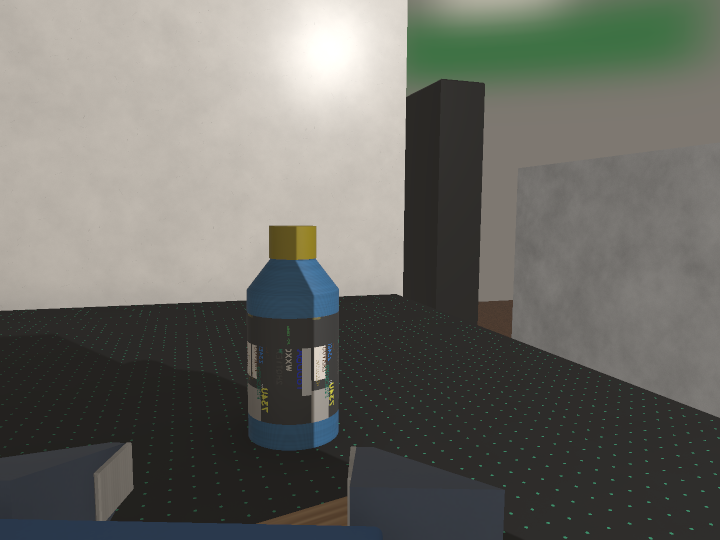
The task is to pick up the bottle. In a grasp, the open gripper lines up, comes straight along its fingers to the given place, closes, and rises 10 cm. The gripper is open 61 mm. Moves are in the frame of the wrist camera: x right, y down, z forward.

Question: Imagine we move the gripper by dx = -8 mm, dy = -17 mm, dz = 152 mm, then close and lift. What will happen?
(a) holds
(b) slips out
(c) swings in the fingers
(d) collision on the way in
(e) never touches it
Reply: b
